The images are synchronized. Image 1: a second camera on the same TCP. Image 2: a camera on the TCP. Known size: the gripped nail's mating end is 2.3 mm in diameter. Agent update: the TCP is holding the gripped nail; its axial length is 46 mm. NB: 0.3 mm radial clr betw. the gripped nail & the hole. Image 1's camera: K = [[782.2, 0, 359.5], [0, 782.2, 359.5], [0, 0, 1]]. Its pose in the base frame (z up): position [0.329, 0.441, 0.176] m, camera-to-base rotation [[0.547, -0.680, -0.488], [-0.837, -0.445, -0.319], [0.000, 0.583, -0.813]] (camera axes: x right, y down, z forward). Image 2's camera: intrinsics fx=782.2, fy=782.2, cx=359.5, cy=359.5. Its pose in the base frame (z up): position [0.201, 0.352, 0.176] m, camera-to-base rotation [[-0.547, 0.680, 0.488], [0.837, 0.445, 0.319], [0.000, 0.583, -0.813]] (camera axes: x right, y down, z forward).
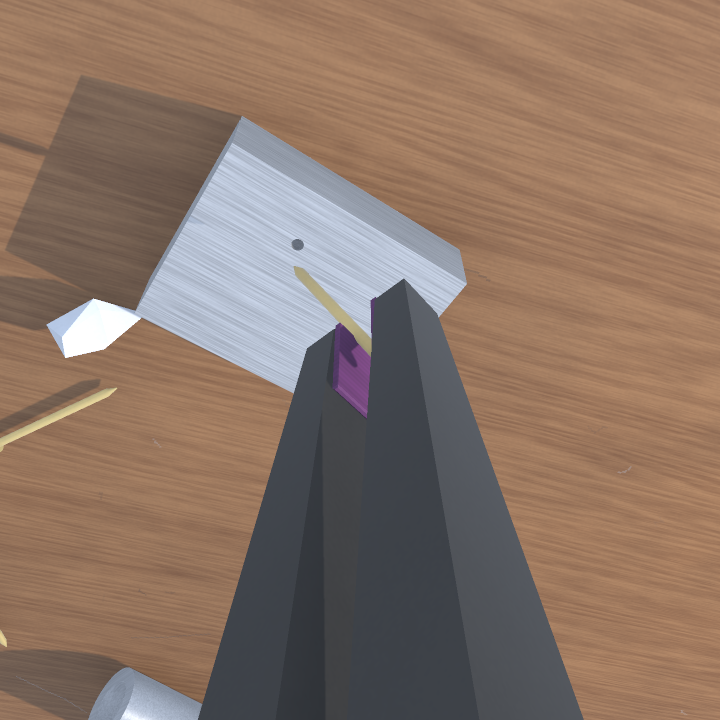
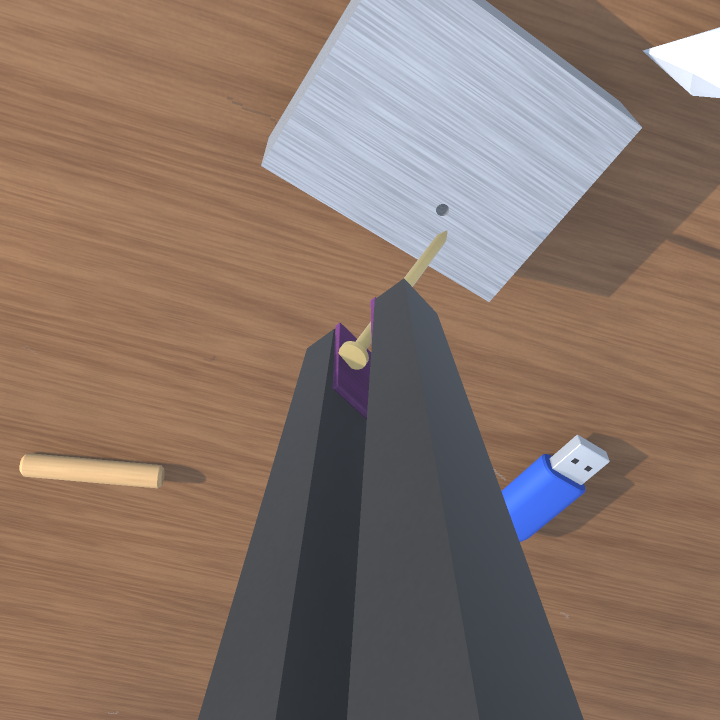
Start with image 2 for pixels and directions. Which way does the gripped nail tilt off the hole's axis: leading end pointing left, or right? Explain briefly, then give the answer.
Leading end at (446,231)
30 mm back along its center line: (389,307)
If it were straight, that would be at (462,306)
The difference has a component of 71.7 px left
At about 5.57 px/mm, that's 71.7 / 5.57 = 12.9 mm
Its tail end leans asin(12.9 / 30) = 25° that way, so its leading end points right
=> right
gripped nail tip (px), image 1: (294,266)
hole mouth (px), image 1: (297,244)
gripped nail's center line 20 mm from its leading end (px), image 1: (331,305)
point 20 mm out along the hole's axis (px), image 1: (291,290)
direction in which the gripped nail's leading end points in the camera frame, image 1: [-0.43, -0.47, 0.77]
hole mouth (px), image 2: (442,210)
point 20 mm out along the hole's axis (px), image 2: (451,253)
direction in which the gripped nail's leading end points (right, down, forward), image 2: [0.43, -0.58, 0.69]
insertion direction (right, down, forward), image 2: [0.00, -0.58, 0.81]
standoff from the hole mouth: 10.2 mm
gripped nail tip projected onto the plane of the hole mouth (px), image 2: (442,210)
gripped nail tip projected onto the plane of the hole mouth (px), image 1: (297,244)
